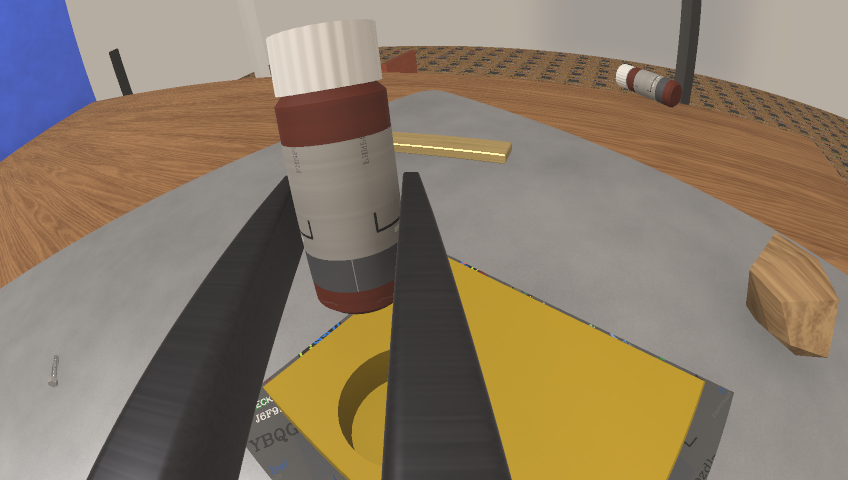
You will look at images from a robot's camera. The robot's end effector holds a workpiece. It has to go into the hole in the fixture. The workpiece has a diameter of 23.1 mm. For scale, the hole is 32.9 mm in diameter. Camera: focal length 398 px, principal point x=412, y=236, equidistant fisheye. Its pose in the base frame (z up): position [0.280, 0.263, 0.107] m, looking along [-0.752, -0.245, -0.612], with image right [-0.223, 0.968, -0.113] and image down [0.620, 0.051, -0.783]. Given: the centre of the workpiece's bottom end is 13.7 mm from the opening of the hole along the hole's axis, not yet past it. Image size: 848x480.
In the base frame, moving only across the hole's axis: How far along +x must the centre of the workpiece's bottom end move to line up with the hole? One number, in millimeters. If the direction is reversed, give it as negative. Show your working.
Move right ≈ 2.6 mm, along [-0.47, 0.88, 0.00]
Move farther from the camera ≈ -25.4 mm, along [-0.88, -0.47, 0.00]
x: 2.6 × -0.47 + -25.4 × -0.88 = 21.1 mm
Final answer: 21.1

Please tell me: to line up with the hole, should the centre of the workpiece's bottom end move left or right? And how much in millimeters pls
right, 2.6 mm

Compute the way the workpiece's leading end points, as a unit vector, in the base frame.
[0.21, 0.04, -0.98]

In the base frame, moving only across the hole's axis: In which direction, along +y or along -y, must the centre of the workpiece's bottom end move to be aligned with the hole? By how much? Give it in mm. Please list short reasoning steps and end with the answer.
Move right ≈ 2.6 mm, along [-0.47, 0.88, 0.00]
Move farther from the camera ≈ -25.4 mm, along [-0.88, -0.47, 0.00]
y: 2.6 × 0.88 + -25.4 × -0.47 = 14.2 mm
Final answer: +y, 14.2 mm

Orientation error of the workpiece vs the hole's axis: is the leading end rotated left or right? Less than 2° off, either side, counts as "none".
left

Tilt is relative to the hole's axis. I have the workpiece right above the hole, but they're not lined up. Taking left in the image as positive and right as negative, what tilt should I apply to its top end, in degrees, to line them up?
3°

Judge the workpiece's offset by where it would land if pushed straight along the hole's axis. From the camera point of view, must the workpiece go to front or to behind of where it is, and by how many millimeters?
To front, 25.4 mm

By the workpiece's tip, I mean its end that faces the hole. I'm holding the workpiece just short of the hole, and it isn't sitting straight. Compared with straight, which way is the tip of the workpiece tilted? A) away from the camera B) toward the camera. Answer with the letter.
B

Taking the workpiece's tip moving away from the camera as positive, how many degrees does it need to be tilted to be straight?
12°

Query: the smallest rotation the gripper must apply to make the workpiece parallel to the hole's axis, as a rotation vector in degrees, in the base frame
[-2, 12, 0]
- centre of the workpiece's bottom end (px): x=364, y=290
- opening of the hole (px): x=407, y=403
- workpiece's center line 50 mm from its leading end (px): x=327, y=79
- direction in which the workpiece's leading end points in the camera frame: [0.11, 0.90, 0.43]
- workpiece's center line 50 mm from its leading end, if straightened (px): x=313, y=89
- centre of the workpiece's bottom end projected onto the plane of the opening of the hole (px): x=374, y=326
